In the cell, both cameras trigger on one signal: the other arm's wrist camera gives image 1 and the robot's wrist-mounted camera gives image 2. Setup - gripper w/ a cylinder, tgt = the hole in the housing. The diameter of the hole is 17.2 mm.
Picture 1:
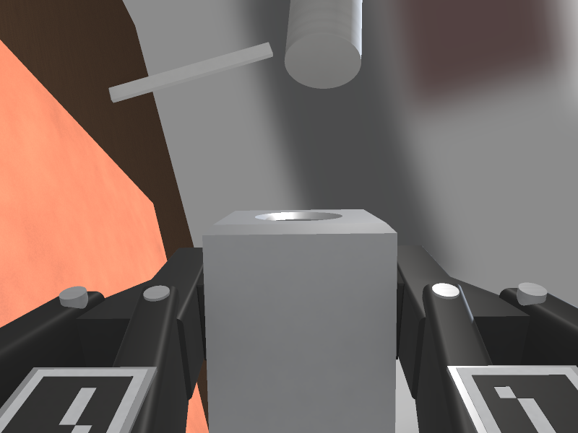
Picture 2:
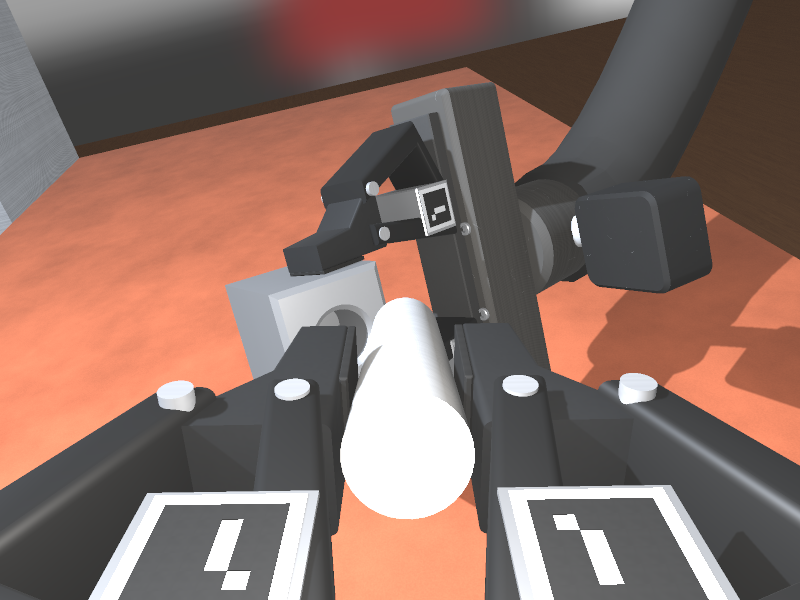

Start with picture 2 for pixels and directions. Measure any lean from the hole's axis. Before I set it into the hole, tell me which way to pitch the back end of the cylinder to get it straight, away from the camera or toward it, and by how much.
Away from the camera by 27°

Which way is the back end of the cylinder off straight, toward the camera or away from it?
Toward the camera, by 27°.

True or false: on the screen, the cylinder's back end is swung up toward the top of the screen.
False

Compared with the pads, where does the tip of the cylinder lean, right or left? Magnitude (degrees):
0 deg

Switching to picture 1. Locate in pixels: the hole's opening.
[298, 216]

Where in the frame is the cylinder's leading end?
[322, 63]

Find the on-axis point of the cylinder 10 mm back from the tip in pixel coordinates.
[324, 29]

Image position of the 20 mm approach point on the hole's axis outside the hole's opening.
[297, 129]

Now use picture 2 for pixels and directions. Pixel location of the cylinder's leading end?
[405, 329]

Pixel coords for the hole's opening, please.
[344, 337]

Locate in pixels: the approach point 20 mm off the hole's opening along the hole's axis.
[374, 347]

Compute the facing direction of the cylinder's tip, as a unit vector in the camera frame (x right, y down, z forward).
[0.01, -0.14, 0.99]

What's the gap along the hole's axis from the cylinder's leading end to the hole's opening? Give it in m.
0.034 m

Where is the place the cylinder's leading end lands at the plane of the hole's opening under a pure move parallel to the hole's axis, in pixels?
[350, 316]

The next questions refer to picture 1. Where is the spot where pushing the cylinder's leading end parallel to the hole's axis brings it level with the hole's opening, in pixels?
[323, 217]
